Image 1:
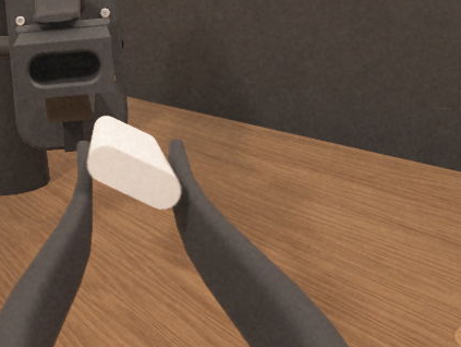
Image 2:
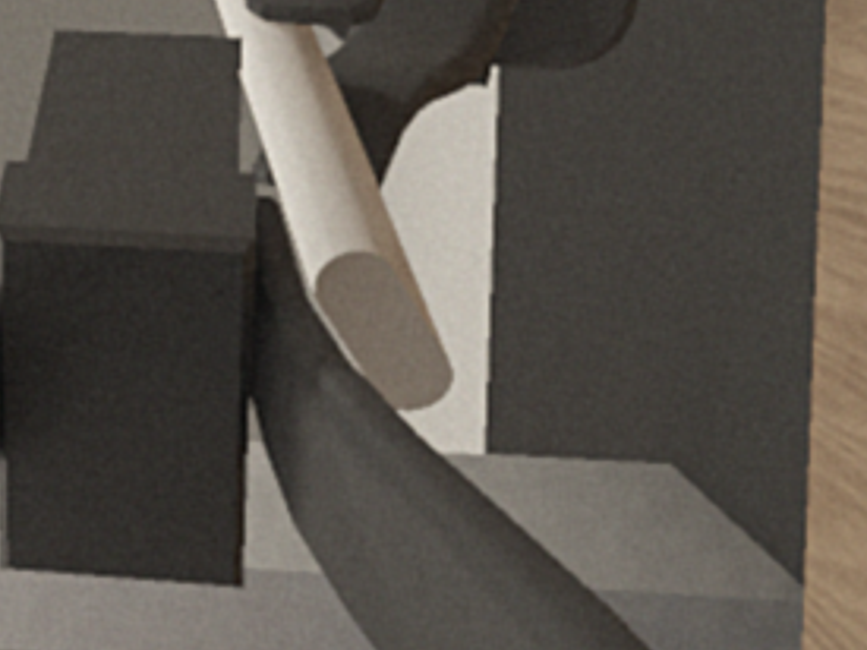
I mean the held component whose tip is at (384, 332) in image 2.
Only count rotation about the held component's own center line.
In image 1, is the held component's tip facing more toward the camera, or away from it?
away
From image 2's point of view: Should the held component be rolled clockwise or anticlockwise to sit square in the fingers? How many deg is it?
clockwise, 26 degrees
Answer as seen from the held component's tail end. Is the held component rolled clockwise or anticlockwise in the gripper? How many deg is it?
clockwise, 26 degrees
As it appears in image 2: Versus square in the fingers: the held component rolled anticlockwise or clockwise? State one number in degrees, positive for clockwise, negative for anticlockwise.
-26
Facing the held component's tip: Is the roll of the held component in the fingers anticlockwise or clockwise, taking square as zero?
anticlockwise
